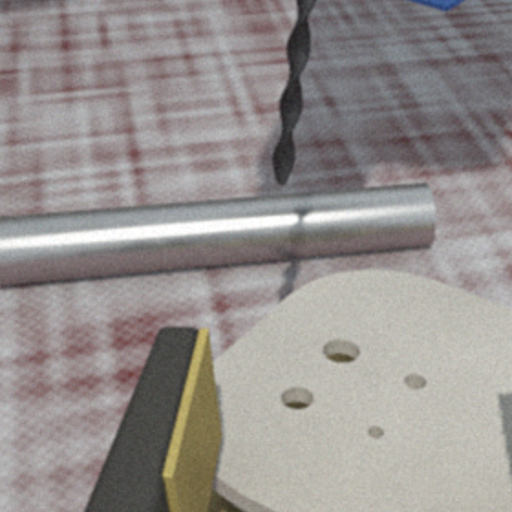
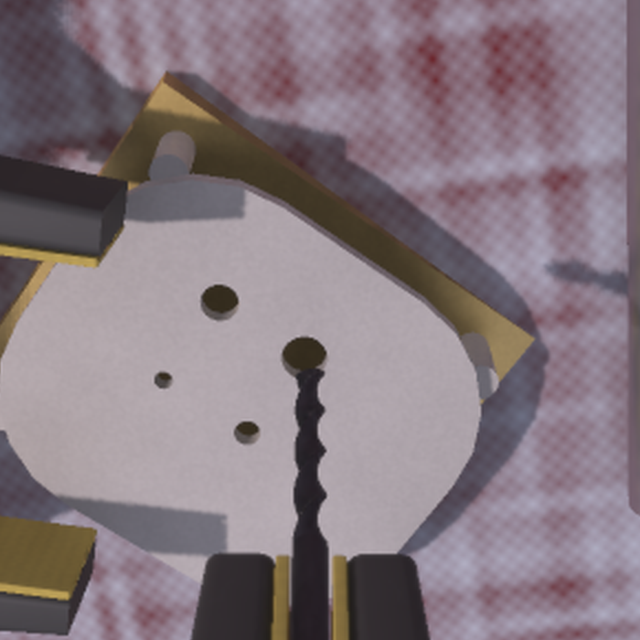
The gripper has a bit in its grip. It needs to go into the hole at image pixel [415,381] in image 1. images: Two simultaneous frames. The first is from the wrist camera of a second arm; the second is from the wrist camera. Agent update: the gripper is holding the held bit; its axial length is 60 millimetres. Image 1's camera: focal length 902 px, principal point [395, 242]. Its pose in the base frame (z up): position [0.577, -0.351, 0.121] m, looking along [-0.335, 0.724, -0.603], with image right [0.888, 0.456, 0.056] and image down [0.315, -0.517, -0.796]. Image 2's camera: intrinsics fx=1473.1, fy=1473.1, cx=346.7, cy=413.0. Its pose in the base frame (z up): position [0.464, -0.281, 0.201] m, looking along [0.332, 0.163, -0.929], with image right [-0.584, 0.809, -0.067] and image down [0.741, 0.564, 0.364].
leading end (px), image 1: [280, 179]
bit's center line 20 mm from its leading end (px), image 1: [298, 47]
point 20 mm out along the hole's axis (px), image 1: [431, 276]
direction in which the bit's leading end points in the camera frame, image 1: [-0.18, 0.84, 0.50]
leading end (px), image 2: [310, 374]
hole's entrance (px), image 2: [247, 433]
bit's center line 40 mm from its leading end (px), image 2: [310, 593]
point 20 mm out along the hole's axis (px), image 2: [240, 503]
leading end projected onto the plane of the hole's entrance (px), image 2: [311, 280]
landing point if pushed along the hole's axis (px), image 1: [273, 348]
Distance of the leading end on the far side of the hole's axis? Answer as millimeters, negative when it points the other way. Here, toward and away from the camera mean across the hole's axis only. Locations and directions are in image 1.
5
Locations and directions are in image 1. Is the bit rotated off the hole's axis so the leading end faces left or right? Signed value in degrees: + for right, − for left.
-5
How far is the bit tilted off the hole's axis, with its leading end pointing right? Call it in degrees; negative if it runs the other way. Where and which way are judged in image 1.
-5
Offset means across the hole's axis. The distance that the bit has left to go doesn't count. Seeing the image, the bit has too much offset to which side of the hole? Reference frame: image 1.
The left
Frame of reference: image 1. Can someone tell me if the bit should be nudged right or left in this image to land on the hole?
It should be nudged right.
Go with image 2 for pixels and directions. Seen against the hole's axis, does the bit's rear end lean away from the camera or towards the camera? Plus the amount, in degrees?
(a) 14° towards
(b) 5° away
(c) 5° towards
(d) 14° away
b
